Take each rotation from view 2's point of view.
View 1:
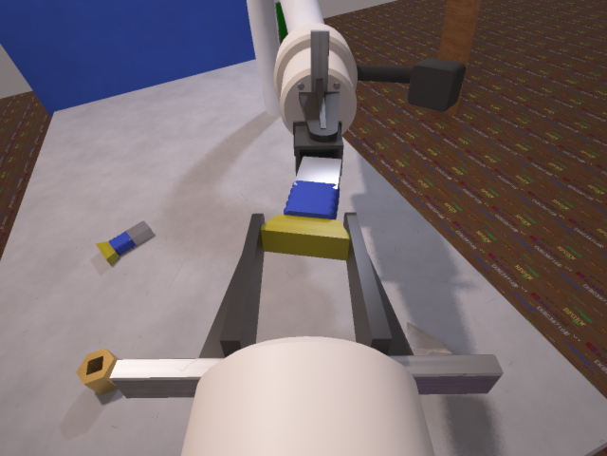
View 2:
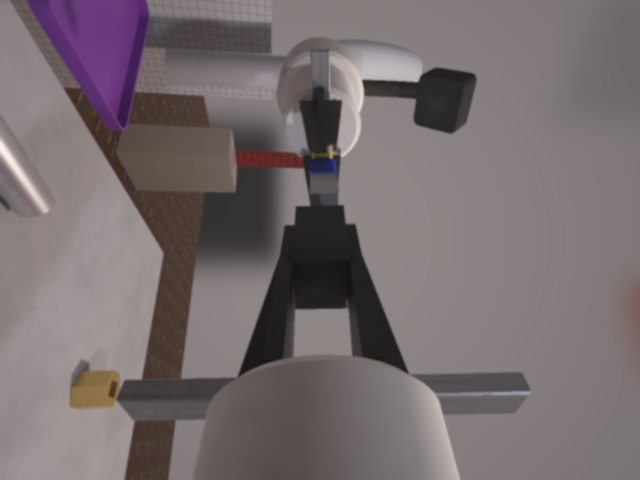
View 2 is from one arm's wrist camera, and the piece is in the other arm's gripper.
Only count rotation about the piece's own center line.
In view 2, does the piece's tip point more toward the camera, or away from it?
toward
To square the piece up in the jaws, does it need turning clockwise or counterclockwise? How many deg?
0°
